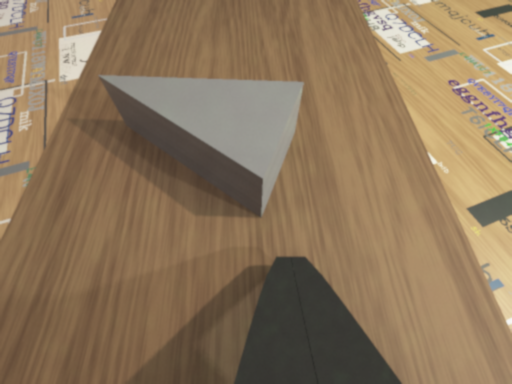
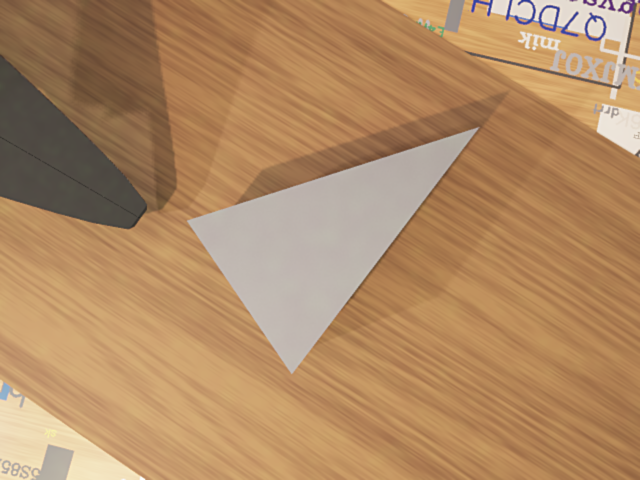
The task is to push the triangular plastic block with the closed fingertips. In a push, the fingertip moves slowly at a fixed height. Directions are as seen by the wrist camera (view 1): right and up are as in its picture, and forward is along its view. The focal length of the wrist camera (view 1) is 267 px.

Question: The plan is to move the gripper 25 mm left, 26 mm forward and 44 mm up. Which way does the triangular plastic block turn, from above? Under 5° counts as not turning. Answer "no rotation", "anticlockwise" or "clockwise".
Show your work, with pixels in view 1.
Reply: The push goes from (289, 262) to (243, 179).
In view 1, it goes mostly up.
The center of mass is at (221, 133). Projected to the push's height, it's at (223, 143).
The push's line passes through the center of mass.
Pushing up, through the center of mass, slides it with almost no turn.
Answer: no rotation
